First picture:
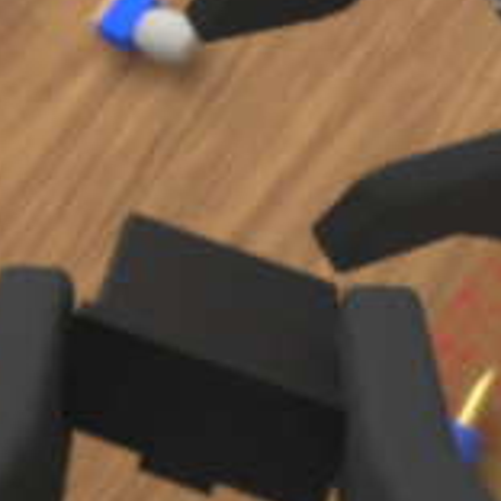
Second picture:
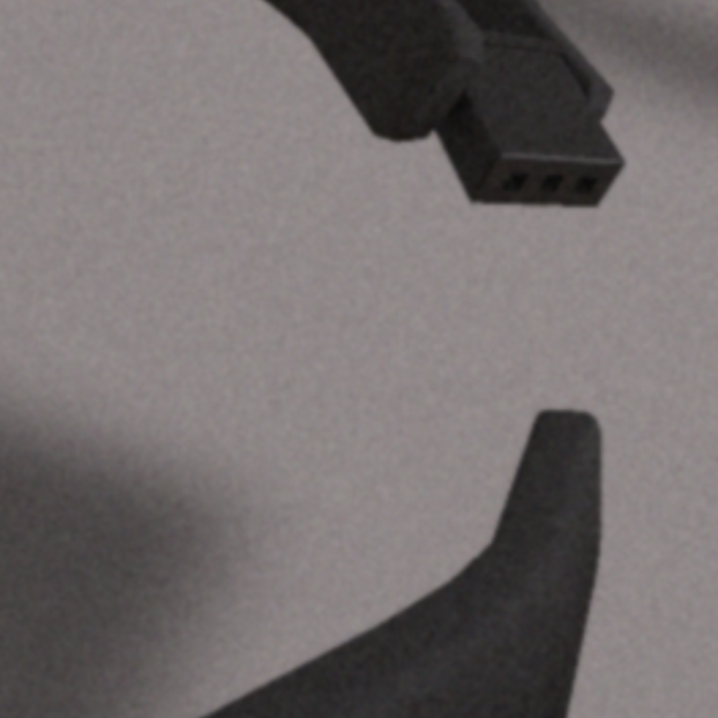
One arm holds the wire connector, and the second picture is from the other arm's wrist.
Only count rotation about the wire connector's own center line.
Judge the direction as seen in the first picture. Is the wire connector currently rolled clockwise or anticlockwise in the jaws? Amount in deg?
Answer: Clockwise, 16°
